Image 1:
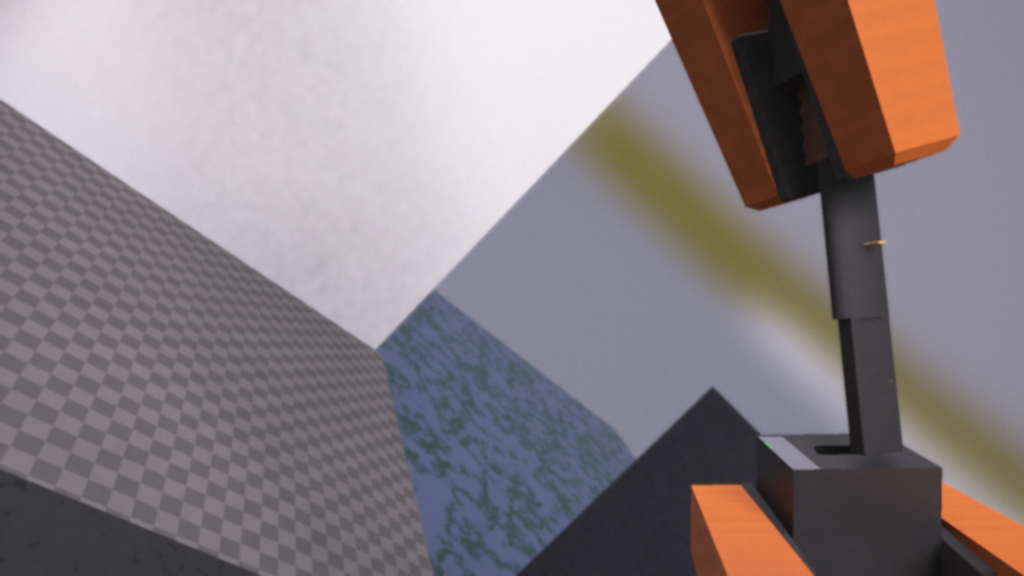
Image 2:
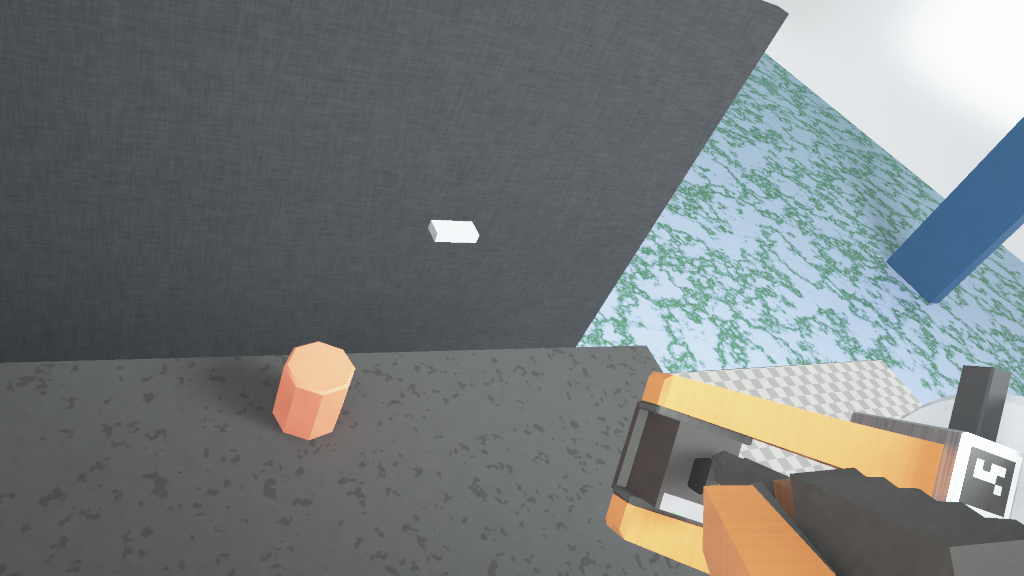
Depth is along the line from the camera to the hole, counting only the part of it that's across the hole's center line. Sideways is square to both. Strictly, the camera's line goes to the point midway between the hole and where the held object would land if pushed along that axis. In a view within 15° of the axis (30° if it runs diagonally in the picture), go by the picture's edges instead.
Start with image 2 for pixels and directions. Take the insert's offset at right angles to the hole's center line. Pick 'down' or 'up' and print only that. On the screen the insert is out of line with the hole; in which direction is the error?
up
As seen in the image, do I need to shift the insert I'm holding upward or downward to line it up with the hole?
downward
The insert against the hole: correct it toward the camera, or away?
toward the camera
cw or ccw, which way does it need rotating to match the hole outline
cw
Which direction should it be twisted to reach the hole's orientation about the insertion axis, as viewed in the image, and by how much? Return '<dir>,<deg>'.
clockwise,24
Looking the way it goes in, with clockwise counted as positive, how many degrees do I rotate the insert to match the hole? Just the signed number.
+24
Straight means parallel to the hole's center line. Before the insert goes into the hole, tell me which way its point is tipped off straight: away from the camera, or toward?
Away
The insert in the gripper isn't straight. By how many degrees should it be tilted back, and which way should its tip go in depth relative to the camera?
10°, tip toward the camera
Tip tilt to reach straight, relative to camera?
10° toward the camera.
